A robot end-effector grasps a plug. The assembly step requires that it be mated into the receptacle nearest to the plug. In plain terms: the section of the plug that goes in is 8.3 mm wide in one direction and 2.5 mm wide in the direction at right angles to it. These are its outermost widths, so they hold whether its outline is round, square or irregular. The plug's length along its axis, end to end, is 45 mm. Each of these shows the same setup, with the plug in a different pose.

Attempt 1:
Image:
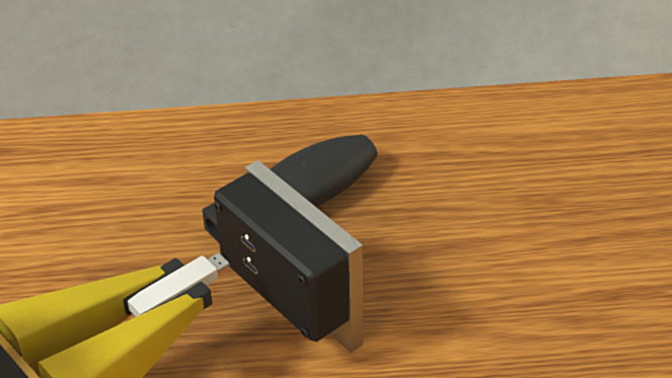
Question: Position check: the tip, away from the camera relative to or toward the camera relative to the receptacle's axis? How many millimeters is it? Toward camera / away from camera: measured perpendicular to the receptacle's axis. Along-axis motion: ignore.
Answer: 0.0 mm

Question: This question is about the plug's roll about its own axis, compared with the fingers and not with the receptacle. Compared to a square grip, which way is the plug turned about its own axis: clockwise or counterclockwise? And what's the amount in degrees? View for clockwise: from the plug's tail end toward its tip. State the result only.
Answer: 0°

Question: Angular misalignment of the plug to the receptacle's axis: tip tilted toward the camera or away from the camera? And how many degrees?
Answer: 0°

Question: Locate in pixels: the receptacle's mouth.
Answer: (248, 243)

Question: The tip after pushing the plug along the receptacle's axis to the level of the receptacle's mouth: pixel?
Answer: (248, 244)

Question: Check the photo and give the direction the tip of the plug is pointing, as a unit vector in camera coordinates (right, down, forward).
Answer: [0.76, -0.44, 0.49]

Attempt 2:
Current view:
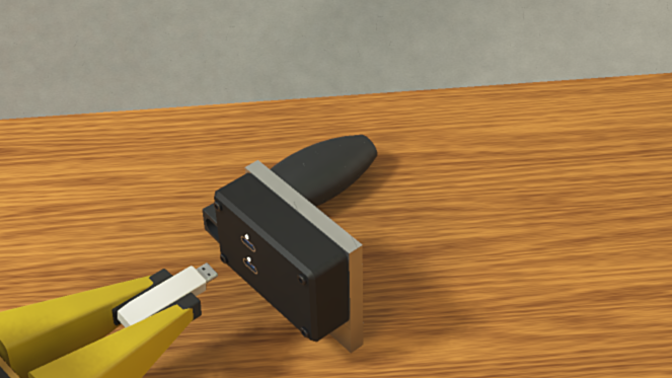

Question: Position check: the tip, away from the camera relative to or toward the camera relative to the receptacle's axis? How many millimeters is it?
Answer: 2.3 mm away

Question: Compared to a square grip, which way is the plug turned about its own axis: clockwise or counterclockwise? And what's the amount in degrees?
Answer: 9° clockwise

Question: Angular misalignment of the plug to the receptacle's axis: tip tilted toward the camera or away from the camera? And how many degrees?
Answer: 3° away

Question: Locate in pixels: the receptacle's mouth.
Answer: (248, 243)

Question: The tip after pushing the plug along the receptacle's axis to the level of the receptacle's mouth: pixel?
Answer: (248, 248)

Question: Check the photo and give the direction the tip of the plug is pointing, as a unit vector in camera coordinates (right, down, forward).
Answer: [0.73, -0.43, 0.53]

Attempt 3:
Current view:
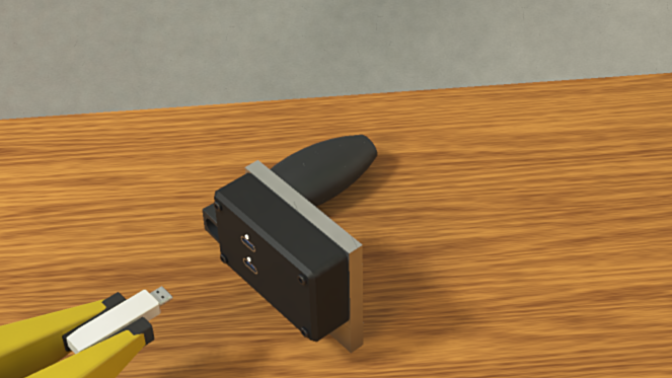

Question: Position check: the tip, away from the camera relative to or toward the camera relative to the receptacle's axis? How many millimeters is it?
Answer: 0.0 mm

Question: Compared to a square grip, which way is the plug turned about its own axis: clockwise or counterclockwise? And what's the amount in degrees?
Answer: 0°

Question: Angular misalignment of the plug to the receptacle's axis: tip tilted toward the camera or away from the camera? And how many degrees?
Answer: 0°

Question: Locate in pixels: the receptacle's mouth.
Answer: (248, 243)

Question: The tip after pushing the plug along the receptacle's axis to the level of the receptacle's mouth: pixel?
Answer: (248, 243)

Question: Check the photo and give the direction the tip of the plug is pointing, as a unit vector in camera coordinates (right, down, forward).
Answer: [0.75, -0.44, 0.49]
